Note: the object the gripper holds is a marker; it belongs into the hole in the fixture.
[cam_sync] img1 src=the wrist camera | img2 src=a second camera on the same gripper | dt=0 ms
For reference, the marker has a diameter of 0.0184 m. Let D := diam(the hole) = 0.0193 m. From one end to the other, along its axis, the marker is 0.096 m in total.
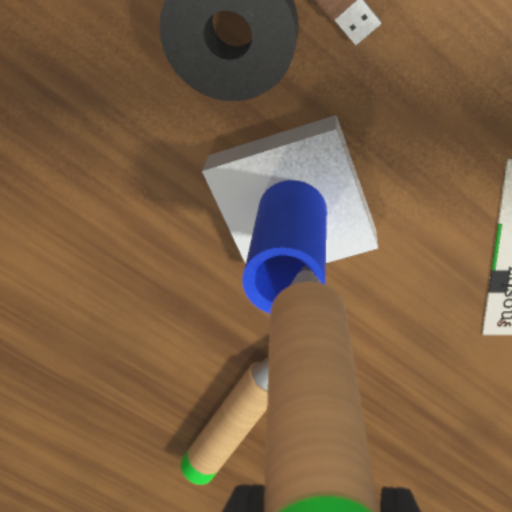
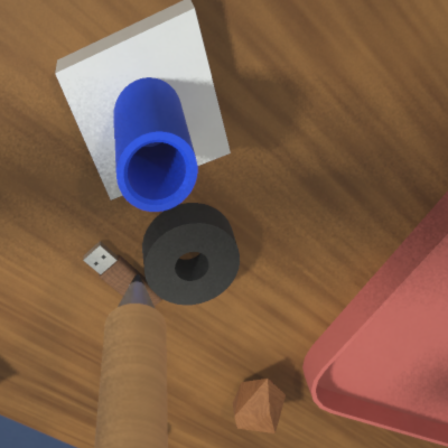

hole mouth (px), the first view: x=283, y=282
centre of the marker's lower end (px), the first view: x=305, y=269
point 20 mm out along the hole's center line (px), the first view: x=279, y=320
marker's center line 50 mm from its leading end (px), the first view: x=312, y=385
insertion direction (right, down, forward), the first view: [0.00, -0.49, 0.87]
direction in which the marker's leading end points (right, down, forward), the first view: [-0.07, -0.42, 0.90]
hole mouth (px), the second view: x=156, y=173
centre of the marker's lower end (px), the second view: x=137, y=276
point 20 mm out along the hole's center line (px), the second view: x=161, y=204
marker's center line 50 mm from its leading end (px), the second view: x=133, y=396
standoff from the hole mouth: 2.6 cm
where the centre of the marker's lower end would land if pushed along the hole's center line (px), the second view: x=133, y=235
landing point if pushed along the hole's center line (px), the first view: x=308, y=223
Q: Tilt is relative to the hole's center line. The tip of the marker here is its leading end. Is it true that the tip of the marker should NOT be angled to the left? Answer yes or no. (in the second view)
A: no
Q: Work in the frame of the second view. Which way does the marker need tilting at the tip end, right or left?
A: Left
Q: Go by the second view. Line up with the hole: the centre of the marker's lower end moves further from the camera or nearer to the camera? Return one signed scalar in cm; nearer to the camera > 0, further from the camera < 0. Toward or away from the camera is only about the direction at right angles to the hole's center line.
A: 2.1
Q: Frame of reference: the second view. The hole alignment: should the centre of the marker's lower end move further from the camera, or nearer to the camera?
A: nearer
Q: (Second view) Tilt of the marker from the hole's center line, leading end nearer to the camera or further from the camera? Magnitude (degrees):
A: nearer, 4°
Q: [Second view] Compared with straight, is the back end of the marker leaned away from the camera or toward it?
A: Away from the camera
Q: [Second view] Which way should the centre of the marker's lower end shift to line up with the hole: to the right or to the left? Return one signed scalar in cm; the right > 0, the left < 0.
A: 1.0
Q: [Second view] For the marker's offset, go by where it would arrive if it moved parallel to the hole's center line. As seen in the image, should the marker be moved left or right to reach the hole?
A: Right
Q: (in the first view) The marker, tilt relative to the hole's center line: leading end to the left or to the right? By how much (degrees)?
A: left, 4°
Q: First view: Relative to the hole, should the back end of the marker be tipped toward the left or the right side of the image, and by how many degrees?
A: Toward the left side, 4 degrees
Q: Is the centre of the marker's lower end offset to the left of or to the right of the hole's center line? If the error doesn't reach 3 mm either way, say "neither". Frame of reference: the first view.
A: right
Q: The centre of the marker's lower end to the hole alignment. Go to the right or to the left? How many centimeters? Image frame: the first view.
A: left, 0.6 cm
